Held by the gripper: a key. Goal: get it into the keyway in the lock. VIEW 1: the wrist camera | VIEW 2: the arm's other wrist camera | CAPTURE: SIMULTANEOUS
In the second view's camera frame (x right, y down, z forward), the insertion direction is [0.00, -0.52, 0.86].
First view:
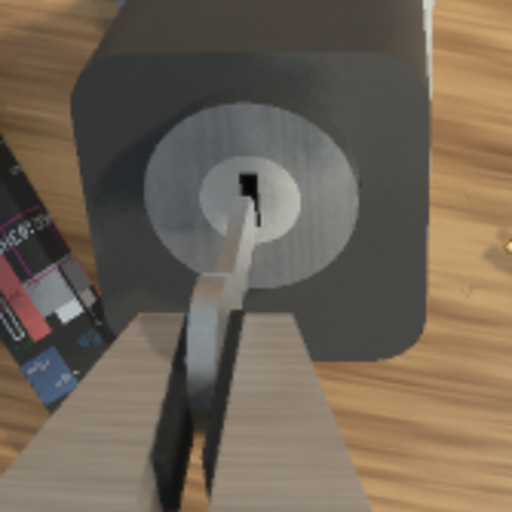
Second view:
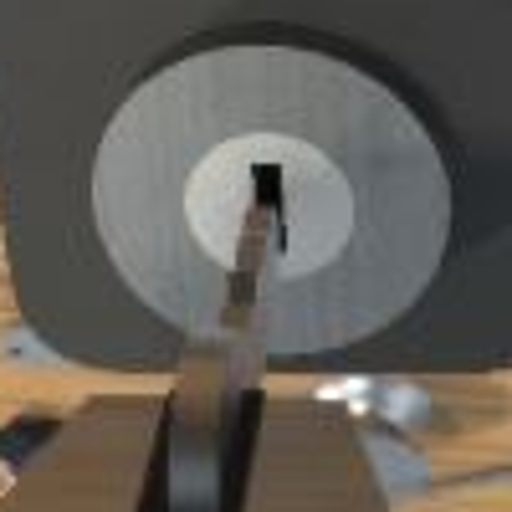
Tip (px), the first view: (247, 211)
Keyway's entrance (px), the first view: (250, 200)
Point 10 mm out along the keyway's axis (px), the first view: (241, 238)
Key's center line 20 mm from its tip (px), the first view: (228, 294)
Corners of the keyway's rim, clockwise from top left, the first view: (239, 173), (256, 173), (260, 227), (243, 227)
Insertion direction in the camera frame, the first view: [0.00, -0.52, 0.86]
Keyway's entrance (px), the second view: (269, 208)
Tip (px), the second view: (265, 227)
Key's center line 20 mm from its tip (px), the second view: (237, 366)
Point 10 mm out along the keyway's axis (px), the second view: (255, 271)
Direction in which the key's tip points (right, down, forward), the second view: [-0.01, -0.52, 0.86]
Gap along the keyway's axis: 3.1 mm
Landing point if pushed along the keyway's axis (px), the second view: (269, 208)
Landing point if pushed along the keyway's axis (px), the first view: (250, 200)
